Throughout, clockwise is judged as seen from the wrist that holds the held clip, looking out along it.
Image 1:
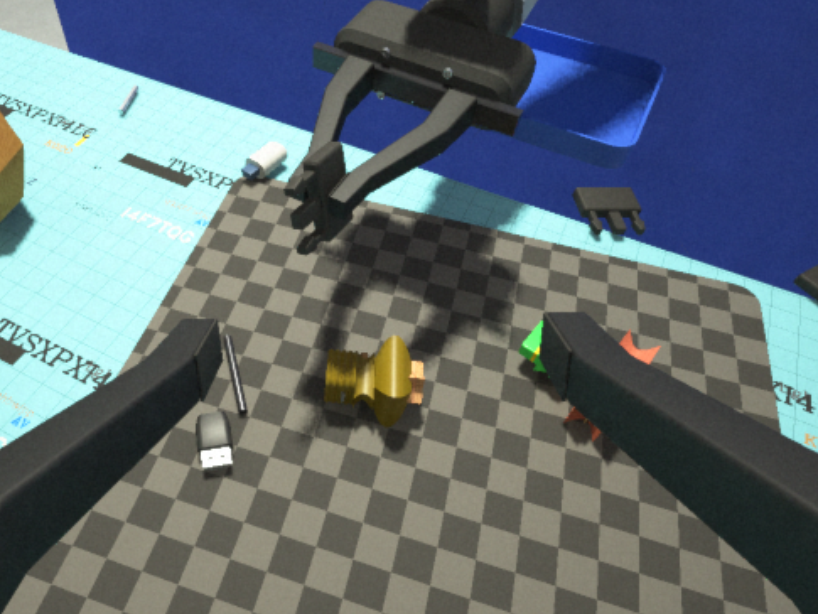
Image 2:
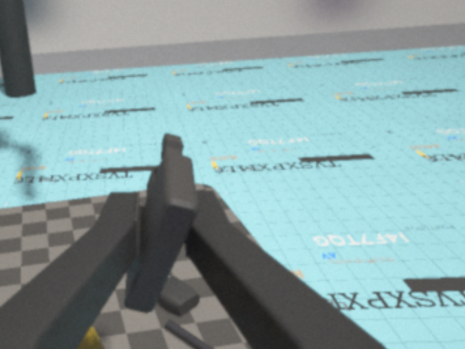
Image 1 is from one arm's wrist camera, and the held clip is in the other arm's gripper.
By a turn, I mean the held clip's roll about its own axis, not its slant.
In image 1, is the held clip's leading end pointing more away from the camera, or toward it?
toward

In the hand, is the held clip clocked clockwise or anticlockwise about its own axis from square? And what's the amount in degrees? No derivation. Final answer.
clockwise, 18°

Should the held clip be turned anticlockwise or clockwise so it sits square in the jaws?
anticlockwise
